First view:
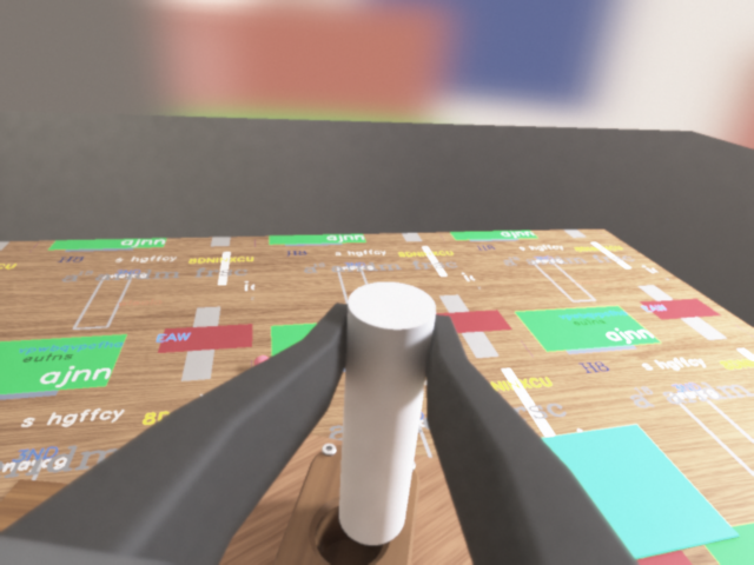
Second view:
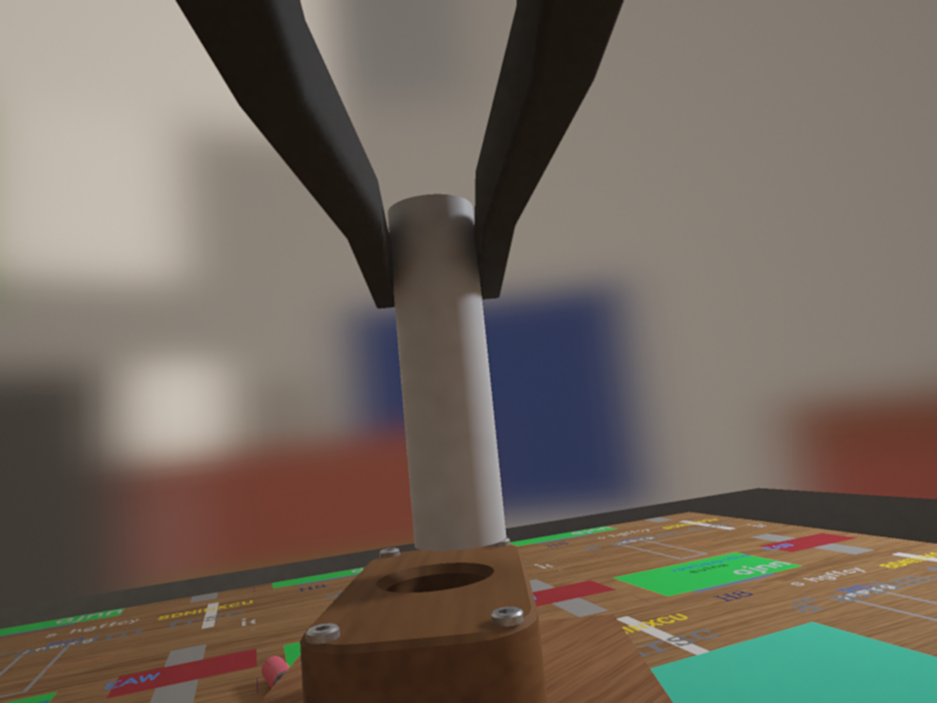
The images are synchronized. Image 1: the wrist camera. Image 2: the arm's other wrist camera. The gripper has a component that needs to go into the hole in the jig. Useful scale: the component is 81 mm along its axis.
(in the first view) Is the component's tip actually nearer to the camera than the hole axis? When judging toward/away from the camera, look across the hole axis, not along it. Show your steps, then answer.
The first view: tip at [371, 513], hole at [350, 531]
The second view: tip at [460, 541], hole at [435, 576]
Let g be the gap along the axis, d the offset away from the first view's camera, and s the offset to the right in the first view
s ≈ 6.6 mm
In the first view it looks 5.4 mm out along the axis: 0.55 g + 0.83 d - 0.03 s = 5.4
In the second view it looks 7.1 mm out along the axis: 0.98 g + 0.21 d + 0.01 s = 7.1
Solving: g = 6.7 mm, d = 2.3 mm
=> no
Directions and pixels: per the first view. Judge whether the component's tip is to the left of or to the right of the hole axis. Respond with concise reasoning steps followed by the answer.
Tip at [371, 513], hole at [350, 531]
Gap along the axis ≈ 6.7 mm
Pushed straight in, it lands at [370, 526]
Its miss has a component of 19.9 px to the right
Scale that way ≈ 3.01 px/mm
Offset = 19.9 / 3.01 = 6.6 mm
=> right
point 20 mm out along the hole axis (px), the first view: [352, 491]
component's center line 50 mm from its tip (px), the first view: [382, 398]
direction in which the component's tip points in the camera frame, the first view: [-0.07, 0.87, 0.49]
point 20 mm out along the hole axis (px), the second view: [427, 487]
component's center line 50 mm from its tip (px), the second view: [441, 331]
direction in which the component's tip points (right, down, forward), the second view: [0.10, 0.99, -0.13]
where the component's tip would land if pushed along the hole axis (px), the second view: [463, 570]
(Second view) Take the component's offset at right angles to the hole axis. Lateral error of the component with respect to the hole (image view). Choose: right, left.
Right
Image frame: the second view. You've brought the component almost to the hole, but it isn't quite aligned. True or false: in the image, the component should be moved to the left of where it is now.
True
